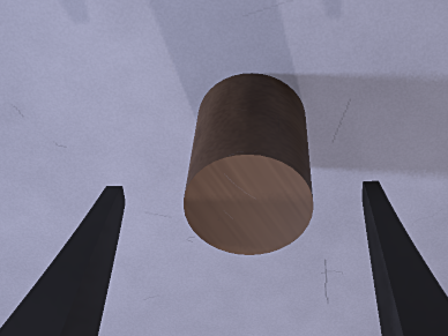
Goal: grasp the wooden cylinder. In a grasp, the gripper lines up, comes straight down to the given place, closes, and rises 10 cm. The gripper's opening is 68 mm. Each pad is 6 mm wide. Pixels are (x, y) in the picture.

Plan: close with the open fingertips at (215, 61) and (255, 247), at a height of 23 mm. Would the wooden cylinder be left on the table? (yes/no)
no
